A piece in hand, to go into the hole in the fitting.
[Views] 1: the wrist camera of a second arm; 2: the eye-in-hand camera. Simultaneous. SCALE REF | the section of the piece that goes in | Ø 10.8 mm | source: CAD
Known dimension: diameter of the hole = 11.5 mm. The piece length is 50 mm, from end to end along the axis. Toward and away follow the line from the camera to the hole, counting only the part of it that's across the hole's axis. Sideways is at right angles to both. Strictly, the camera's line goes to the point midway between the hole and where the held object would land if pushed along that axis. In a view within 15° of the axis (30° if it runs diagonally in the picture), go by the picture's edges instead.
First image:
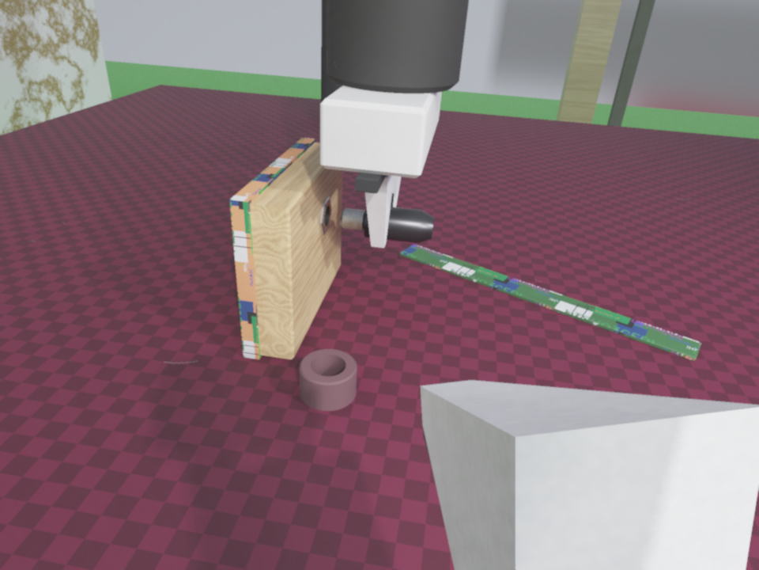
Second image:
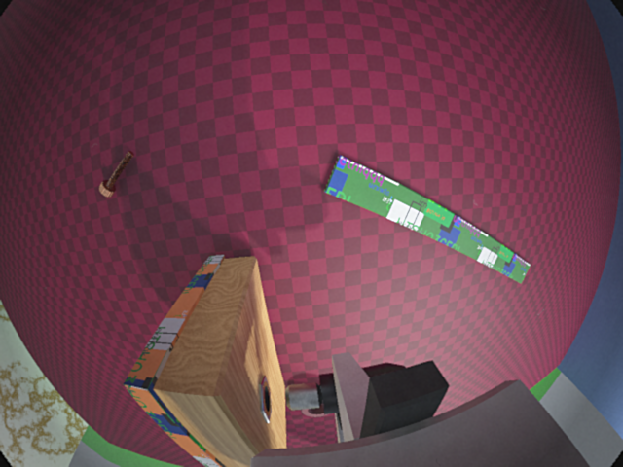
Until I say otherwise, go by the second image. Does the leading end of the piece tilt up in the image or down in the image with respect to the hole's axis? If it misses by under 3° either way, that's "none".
none
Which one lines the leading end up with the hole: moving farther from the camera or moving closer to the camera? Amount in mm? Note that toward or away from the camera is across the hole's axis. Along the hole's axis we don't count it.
0.0 mm
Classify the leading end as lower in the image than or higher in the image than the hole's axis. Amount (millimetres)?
0.1 mm higher
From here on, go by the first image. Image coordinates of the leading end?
[341, 217]
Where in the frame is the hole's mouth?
[327, 216]
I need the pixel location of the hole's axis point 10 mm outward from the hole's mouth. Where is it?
[345, 218]
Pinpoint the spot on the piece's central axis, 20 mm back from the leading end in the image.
[378, 222]
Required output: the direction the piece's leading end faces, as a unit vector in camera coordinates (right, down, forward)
[-0.99, -0.13, 0.11]
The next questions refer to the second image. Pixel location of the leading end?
[286, 397]
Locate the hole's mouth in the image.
[267, 398]
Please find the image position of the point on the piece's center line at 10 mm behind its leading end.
[311, 395]
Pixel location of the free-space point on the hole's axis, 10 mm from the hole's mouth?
[291, 397]
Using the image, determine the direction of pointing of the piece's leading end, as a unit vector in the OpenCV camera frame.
[-0.99, 0.10, -0.06]
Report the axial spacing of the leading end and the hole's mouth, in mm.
7.9
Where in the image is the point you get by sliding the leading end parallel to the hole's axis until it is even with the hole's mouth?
[267, 398]
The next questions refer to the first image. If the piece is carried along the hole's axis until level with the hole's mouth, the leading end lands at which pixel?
[327, 216]
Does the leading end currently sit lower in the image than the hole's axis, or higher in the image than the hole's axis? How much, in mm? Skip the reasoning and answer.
0.1 mm lower
